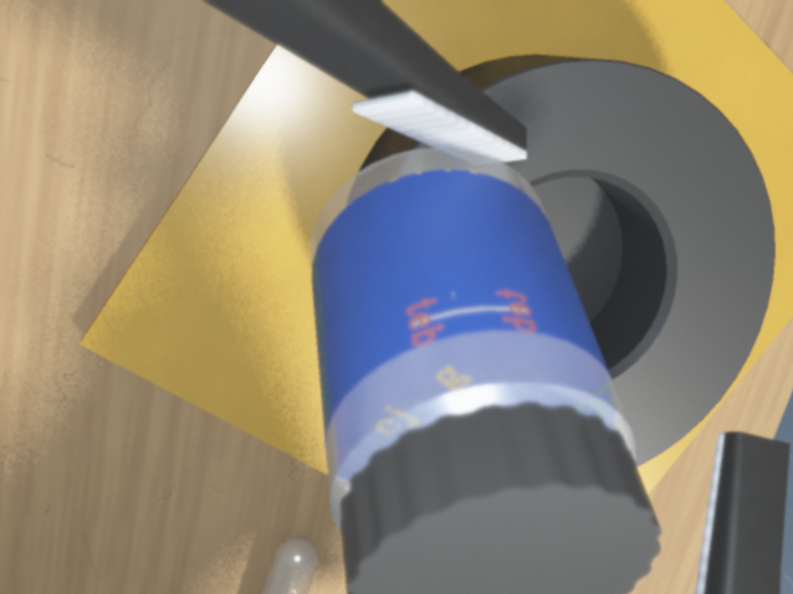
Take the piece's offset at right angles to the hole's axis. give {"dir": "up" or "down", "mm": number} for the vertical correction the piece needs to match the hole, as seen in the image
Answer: {"dir": "down", "mm": 16.4}
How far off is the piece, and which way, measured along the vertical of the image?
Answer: 16.4 mm toward the top
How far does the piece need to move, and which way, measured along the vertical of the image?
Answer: 16.4 mm toward the bottom
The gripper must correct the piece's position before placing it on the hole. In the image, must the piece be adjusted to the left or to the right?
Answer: To the right
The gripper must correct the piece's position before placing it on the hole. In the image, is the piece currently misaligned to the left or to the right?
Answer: To the left
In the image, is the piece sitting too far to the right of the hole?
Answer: No
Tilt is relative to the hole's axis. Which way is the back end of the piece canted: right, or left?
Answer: It's canted left.
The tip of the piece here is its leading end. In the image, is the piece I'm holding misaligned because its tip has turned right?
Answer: Yes
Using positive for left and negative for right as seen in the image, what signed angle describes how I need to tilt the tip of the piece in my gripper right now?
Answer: 3°
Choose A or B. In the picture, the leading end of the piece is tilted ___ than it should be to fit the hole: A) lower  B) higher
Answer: B
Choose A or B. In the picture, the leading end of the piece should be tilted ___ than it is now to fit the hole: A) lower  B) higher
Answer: A
